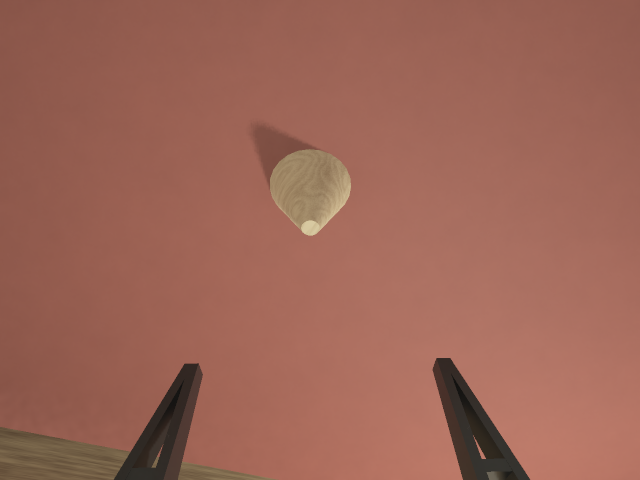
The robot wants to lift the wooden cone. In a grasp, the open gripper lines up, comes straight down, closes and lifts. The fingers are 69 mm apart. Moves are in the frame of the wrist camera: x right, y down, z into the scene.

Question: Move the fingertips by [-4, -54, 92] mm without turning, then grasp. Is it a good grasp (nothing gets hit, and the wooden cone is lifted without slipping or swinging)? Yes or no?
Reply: Yes

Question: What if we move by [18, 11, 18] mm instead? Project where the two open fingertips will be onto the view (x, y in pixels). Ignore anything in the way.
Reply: [270, 382] and [470, 378]
